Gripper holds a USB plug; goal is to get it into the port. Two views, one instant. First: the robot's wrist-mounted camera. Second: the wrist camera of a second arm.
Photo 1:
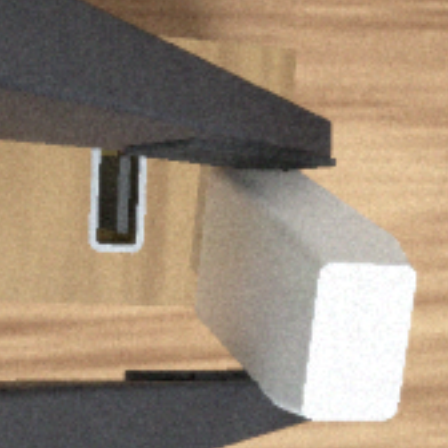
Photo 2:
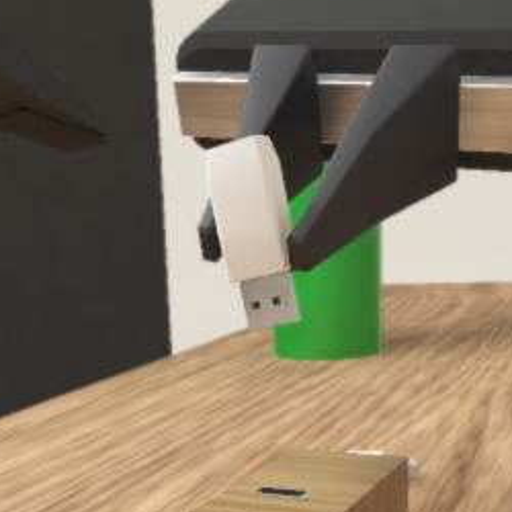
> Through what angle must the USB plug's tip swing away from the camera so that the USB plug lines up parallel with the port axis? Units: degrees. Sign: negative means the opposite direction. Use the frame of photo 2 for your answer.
5

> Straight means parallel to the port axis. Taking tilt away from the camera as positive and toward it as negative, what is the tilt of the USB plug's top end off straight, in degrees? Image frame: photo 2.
+5°

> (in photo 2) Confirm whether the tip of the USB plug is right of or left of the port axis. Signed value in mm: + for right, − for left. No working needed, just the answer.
0

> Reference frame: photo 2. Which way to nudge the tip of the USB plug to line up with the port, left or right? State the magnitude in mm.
0 mm

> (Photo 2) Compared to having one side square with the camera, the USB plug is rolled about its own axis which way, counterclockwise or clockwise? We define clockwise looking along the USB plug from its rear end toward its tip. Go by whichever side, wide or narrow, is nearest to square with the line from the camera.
Clockwise
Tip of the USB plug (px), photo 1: [215, 214]
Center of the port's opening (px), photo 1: [118, 194]
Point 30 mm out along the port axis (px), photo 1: [184, 206]
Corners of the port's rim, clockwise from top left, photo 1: [100, 143], [140, 145], [136, 245], [95, 244]
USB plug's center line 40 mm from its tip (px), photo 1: [345, 330]
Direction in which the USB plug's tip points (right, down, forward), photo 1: [-0.39, -0.31, 0.87]
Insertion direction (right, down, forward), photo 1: [-0.42, -0.13, 0.90]
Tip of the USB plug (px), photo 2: [274, 325]
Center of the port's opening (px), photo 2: [280, 491]
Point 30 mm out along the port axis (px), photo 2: [277, 373]
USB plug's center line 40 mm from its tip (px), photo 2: [240, 158]
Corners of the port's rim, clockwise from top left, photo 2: [253, 492], [261, 486], [308, 491], [300, 497]
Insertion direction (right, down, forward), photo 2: [0.06, 0.97, 0.24]
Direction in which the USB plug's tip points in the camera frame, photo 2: [0.22, 0.97, 0.13]
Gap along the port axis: 42 mm
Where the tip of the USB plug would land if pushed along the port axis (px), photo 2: [279, 491]
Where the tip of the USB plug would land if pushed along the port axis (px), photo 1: [118, 197]
